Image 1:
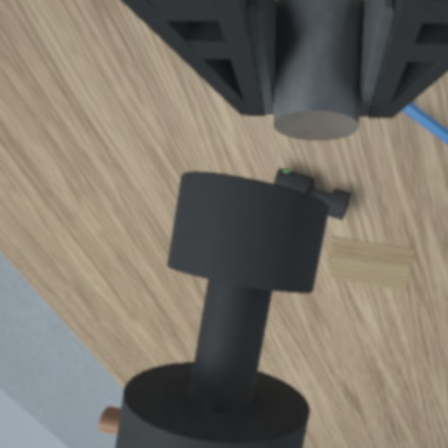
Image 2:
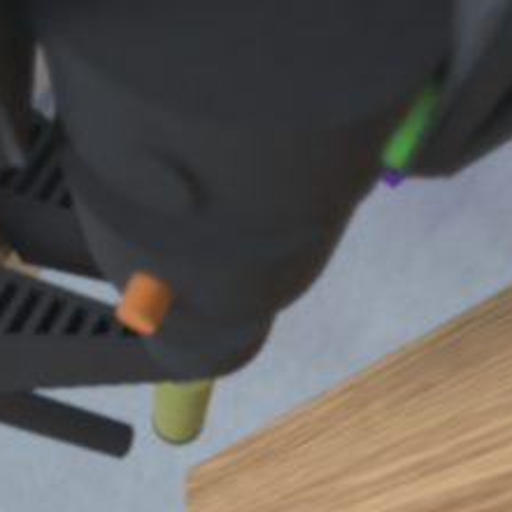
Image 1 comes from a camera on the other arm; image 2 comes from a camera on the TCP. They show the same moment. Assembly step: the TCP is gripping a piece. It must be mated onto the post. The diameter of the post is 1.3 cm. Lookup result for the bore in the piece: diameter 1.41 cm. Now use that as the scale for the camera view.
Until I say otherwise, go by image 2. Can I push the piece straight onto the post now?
Not yet. Swing the piece's rear end 3 degrees right and 9 degrees farther from the camera, pivoting on its leading end. Move the piece 2.0 mm left and 10.4 mm farther from the camera. Then guide it straight on.
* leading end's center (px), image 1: (257, 192)
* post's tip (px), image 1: (315, 127)
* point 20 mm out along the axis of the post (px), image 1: (311, 259)
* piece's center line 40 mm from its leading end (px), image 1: (218, 415)
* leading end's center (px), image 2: (204, 315)
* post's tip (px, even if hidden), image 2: (197, 291)
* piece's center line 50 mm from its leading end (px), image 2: (218, 126)
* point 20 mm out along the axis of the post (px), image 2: (207, 227)
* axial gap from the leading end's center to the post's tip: 9.1 mm
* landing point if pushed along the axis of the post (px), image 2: (200, 338)
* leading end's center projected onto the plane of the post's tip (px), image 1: (258, 136)

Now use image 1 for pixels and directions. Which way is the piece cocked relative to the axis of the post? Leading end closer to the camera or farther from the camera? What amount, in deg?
closer, 1 degree

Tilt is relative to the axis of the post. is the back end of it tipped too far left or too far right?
left

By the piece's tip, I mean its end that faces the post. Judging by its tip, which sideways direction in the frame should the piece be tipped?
Left
